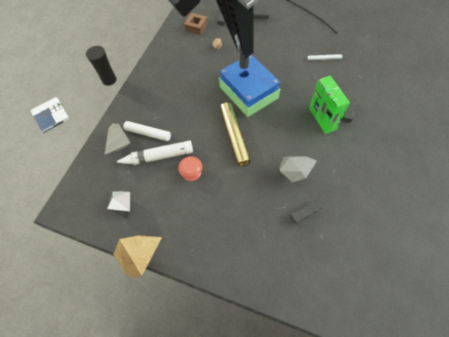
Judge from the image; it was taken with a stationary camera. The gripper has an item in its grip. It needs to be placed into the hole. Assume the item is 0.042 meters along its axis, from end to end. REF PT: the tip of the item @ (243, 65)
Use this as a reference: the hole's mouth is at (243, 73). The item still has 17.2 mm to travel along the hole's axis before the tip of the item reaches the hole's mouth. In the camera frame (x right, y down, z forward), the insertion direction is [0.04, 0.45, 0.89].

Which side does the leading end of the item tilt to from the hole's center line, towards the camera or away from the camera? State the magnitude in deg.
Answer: Unclear from this view: probably between 9° towards and 23° away. I'd look again from closer, or from another side.

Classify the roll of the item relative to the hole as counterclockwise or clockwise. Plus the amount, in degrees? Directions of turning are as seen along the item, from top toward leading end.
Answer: Can't tell exactly from this view: probably between 23° clockwise and 10° counterclockwise. A closer look or another angle would help.
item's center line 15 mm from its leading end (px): (244, 58)
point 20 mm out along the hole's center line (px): (244, 64)
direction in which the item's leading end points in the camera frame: [0.04, 0.45, 0.89]
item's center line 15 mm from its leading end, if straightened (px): (244, 58)
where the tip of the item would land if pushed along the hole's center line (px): (243, 73)
